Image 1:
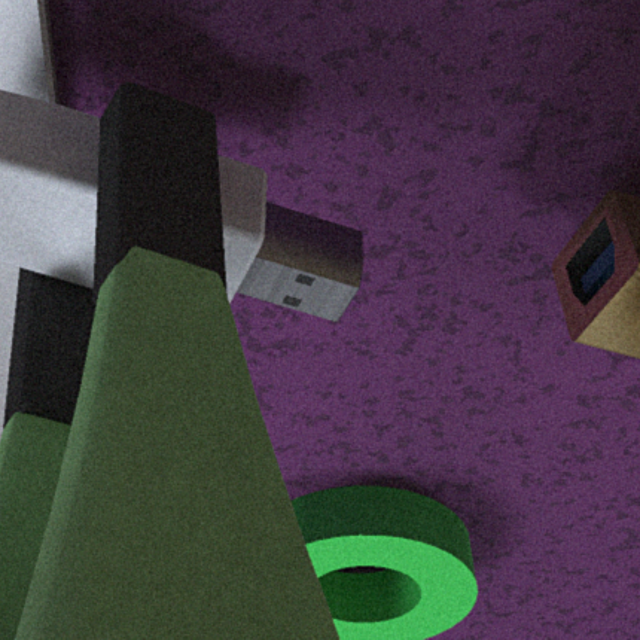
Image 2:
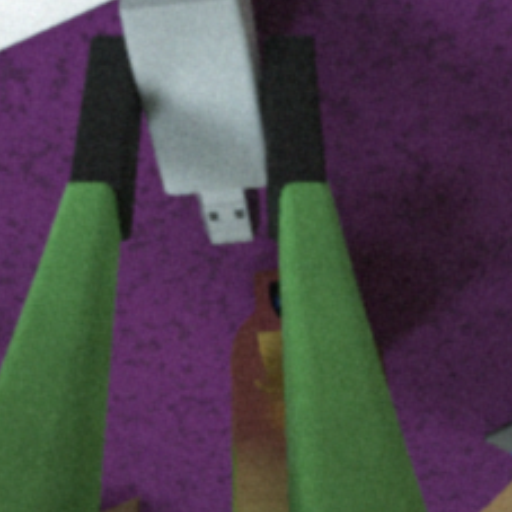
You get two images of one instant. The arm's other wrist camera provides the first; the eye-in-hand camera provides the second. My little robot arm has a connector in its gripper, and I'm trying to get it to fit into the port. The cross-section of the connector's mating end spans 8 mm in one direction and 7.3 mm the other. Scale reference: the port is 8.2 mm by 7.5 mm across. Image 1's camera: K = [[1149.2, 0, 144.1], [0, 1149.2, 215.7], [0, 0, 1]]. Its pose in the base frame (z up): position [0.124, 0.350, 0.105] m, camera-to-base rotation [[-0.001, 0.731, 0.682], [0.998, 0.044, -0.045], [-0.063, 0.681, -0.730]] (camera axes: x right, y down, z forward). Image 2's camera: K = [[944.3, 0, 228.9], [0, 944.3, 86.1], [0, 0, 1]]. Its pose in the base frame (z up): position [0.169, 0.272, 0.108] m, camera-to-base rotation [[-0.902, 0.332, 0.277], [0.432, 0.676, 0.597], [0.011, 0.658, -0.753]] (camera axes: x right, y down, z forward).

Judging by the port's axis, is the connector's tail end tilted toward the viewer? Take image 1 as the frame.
no

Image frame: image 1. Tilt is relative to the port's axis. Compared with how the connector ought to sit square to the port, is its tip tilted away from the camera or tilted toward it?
Toward it

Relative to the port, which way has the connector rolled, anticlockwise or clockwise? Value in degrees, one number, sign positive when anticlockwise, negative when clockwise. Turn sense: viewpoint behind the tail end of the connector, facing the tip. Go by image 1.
-1

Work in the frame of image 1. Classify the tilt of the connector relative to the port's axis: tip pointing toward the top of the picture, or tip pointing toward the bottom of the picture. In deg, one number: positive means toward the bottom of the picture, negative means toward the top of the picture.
2

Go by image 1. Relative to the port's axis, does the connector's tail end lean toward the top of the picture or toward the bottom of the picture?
up
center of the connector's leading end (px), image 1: (349, 280)
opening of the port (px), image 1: (592, 265)
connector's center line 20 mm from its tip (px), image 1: (170, 226)
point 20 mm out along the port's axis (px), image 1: (424, 219)
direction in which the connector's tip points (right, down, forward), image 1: [0.95, 0.29, 0.12]
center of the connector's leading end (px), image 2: (233, 224)
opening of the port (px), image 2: (293, 297)
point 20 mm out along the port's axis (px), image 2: (279, 218)
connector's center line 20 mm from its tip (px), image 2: (210, 118)
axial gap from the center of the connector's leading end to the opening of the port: 26 mm
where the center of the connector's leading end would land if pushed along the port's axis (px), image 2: (258, 330)
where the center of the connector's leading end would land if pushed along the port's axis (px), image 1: (573, 339)

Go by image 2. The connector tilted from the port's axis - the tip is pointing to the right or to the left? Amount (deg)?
1° left
